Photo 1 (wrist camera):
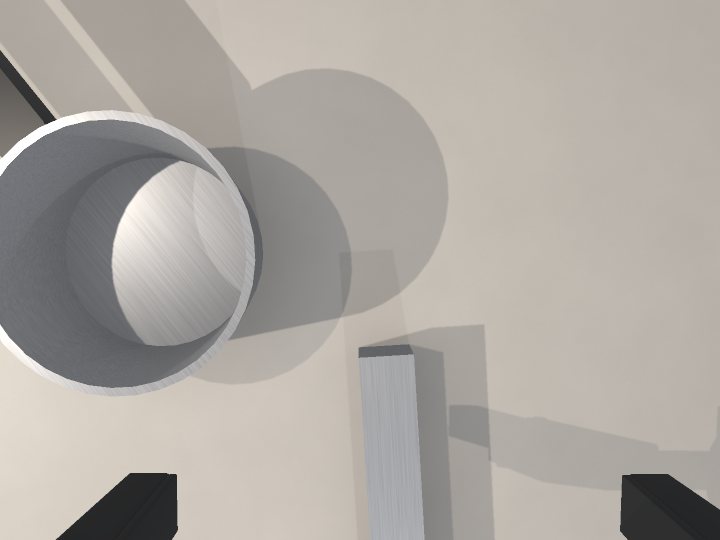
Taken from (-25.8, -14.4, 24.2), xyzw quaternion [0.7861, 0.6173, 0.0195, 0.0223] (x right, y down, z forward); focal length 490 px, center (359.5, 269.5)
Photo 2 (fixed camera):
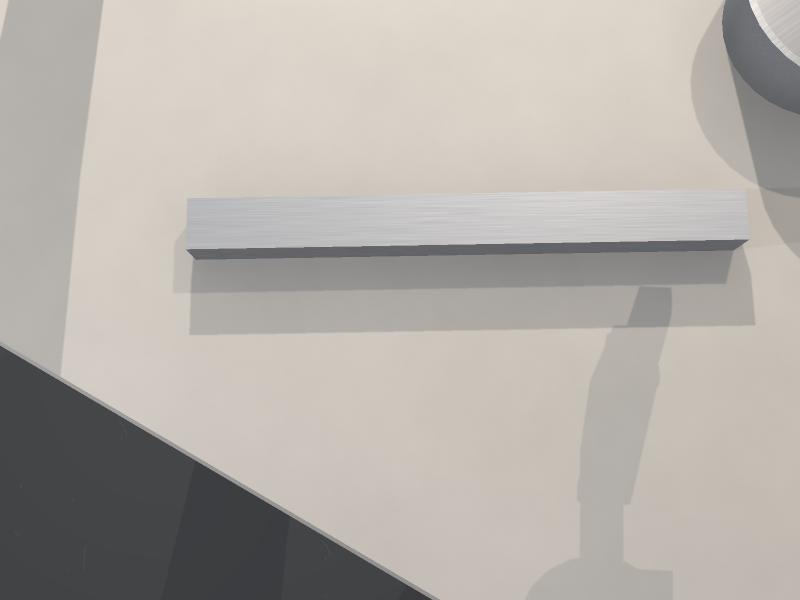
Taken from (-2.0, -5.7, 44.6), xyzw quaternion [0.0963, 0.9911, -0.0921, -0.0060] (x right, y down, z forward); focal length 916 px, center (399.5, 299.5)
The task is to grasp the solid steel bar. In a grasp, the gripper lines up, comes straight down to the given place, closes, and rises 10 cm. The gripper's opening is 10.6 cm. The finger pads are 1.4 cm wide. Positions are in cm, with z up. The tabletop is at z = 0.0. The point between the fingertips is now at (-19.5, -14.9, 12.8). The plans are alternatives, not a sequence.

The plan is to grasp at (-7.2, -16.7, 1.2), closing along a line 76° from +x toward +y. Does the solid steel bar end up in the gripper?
Yes.

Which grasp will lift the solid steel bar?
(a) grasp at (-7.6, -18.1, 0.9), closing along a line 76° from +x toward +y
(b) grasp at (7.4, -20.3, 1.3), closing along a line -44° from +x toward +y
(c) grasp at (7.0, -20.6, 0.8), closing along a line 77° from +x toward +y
(a)

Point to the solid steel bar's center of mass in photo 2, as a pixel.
(465, 224)

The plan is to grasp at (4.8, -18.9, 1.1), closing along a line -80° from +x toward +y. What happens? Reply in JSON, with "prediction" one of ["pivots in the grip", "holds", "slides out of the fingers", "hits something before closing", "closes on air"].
{"prediction": "pivots in the grip"}

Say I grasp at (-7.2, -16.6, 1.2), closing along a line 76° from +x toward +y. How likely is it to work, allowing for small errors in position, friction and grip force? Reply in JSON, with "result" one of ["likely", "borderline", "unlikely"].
{"result": "likely"}

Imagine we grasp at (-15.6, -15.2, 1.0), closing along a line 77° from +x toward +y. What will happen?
It swings in the fingers, since they grip too far from its center of mass.
